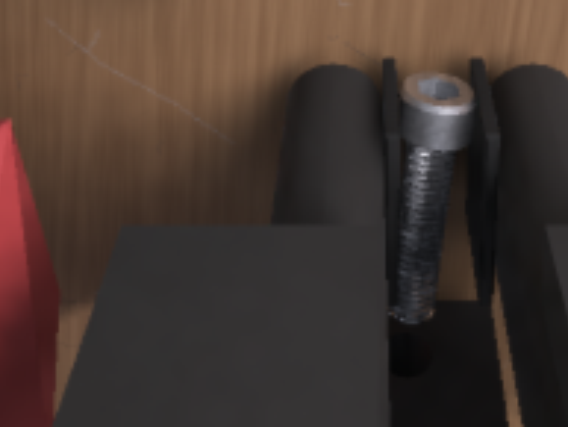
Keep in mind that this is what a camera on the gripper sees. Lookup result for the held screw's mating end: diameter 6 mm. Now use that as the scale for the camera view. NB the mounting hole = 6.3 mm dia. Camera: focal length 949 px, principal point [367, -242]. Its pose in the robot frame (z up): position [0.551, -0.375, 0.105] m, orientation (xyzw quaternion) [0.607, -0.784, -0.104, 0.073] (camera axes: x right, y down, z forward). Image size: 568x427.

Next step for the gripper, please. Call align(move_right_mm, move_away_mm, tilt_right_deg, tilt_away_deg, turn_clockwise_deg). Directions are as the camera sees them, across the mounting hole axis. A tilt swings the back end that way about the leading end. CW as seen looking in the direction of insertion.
align(-0.3, -0.9, -6, -7, 0)
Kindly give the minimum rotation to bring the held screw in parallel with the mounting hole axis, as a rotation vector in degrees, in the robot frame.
[-2, -6, 6]
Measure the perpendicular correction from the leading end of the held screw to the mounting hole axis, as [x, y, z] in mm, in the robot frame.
[0.1, 0.4, 0.9]
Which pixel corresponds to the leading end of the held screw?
[409, 306]
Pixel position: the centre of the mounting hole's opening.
[406, 354]
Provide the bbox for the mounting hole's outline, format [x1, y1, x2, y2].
[380, 333, 432, 377]
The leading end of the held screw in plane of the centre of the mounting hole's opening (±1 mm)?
No
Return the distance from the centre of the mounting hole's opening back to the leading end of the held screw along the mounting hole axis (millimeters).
6.2
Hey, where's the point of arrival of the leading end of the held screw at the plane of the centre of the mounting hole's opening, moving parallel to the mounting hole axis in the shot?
[409, 348]
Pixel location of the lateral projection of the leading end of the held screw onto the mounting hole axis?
[406, 312]
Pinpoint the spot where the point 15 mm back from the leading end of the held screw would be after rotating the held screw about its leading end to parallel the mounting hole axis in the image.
[411, 200]
